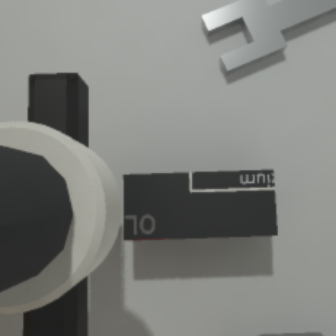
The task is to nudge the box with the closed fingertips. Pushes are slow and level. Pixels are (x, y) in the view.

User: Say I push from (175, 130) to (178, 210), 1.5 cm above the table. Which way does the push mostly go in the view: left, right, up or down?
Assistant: down

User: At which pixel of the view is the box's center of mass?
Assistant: (198, 204)

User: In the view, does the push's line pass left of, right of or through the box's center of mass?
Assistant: Left of it

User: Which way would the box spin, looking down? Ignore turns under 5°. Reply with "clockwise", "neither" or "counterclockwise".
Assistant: counterclockwise
